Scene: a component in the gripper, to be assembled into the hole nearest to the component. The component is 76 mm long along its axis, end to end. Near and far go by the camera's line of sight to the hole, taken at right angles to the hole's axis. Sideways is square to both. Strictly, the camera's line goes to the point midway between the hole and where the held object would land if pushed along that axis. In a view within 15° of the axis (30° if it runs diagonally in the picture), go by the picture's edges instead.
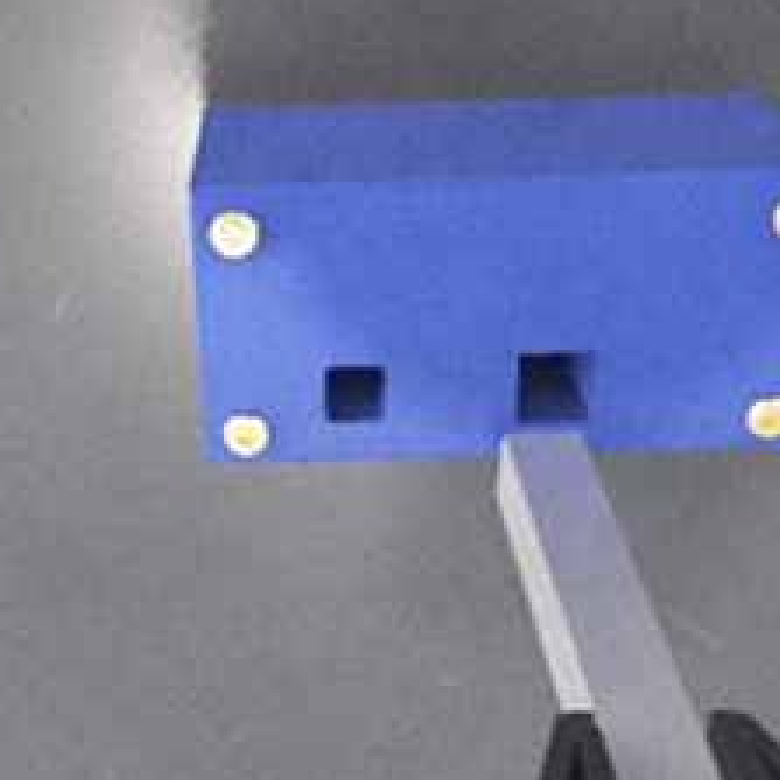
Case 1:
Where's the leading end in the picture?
(537, 463)
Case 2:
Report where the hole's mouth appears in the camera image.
(555, 387)
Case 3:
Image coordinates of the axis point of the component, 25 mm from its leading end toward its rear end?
(583, 592)
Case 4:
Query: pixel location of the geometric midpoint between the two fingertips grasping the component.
(647, 737)
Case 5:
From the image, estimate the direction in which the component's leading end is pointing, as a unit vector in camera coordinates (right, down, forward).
[-0.09, -0.58, 0.81]
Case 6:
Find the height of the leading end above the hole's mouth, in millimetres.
9.2
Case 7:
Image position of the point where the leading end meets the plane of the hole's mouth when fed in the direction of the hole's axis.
(527, 429)
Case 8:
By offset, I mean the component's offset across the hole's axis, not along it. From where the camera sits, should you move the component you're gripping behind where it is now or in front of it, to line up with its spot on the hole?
In front
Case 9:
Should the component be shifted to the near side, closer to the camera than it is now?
Yes
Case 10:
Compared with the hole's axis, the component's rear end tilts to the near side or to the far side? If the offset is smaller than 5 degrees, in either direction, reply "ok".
Far side
